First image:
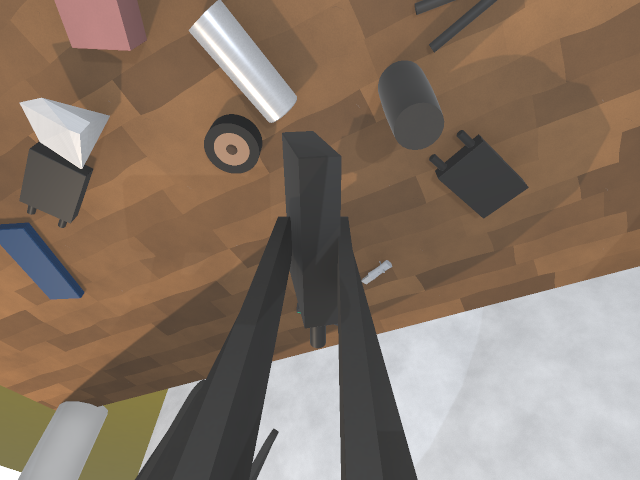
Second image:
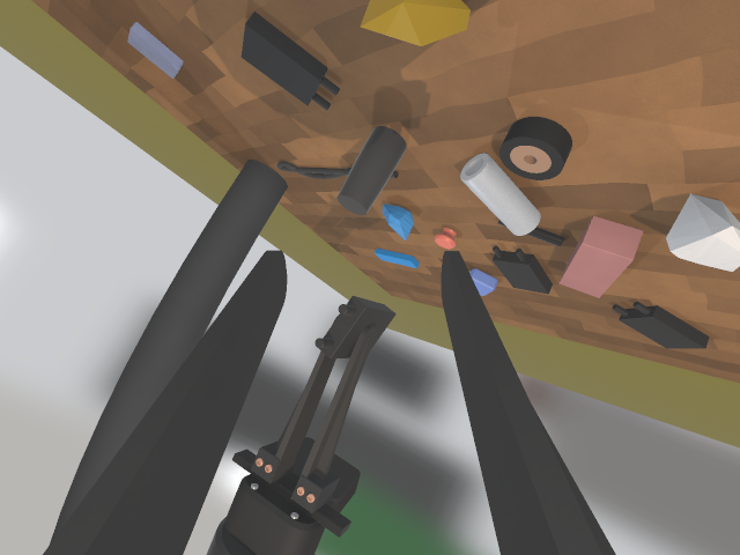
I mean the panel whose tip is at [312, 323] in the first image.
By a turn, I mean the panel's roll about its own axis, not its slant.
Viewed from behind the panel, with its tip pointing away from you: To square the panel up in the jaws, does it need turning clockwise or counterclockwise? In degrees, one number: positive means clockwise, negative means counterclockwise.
13.7
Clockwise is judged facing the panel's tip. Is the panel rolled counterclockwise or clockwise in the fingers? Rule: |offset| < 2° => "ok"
clockwise
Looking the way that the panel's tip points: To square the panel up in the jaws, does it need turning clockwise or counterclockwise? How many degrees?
13.7° clockwise
